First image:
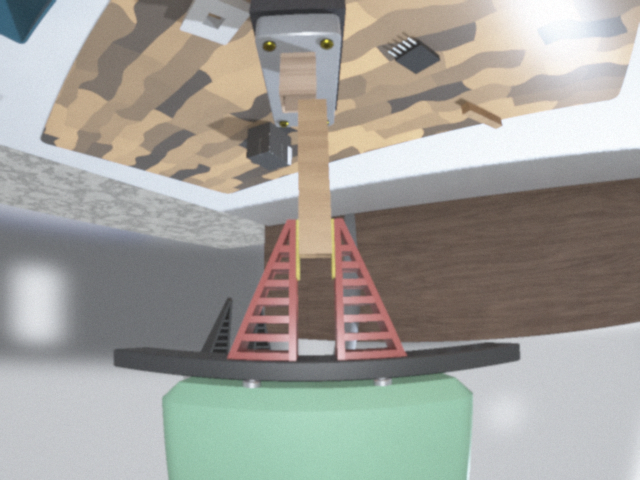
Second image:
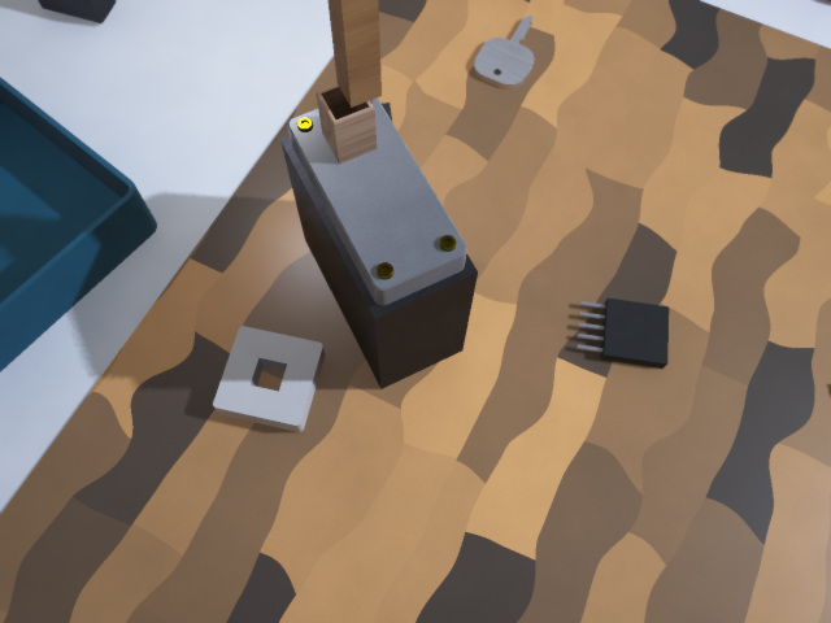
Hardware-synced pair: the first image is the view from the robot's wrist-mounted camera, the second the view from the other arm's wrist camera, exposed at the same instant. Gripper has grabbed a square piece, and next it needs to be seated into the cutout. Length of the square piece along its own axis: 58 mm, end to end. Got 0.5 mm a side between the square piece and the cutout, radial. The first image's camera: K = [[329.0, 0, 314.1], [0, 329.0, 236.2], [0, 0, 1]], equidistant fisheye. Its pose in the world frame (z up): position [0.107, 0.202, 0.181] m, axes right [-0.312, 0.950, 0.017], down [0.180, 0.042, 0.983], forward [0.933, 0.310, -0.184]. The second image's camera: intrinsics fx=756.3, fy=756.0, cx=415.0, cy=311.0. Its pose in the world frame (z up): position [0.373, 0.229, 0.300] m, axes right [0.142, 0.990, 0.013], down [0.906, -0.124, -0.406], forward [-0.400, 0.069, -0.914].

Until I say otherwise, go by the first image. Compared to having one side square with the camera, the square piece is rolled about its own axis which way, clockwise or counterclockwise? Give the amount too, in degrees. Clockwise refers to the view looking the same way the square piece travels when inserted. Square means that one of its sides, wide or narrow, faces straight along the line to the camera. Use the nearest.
Clockwise, 0.1°
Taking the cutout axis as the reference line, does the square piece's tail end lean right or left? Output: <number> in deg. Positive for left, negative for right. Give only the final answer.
-0.2
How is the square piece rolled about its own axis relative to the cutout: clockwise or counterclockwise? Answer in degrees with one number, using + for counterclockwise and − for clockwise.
-0.3
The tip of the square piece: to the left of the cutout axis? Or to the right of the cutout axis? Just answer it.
Right
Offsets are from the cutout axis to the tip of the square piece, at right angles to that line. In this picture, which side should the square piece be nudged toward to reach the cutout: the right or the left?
It should be nudged toward the left.
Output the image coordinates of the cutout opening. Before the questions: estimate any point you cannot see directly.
(298, 103)
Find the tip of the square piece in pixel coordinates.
(312, 106)
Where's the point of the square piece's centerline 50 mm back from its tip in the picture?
(315, 233)
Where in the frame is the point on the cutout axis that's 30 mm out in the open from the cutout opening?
(298, 173)
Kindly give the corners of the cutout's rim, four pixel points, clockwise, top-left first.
(282, 95), (313, 94), (313, 110), (285, 111)
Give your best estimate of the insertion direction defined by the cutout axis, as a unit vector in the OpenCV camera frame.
[-0.02, -0.98, 0.18]
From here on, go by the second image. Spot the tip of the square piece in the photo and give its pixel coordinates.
(359, 89)
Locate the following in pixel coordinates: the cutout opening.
(345, 100)
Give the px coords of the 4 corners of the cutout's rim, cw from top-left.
(320, 93), (353, 80), (369, 106), (335, 120)
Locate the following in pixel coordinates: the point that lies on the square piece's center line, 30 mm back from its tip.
(354, 17)
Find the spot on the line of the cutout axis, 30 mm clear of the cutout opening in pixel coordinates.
(337, 29)
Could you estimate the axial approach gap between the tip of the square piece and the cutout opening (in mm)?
1.9 mm
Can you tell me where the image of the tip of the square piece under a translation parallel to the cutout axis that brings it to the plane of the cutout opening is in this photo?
(359, 93)
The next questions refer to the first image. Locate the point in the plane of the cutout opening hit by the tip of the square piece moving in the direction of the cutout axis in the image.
(312, 102)
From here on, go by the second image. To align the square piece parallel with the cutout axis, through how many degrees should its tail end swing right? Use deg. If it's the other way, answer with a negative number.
-0.2
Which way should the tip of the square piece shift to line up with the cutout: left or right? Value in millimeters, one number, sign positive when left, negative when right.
4.9
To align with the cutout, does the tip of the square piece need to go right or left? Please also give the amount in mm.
Left, 4.9 mm
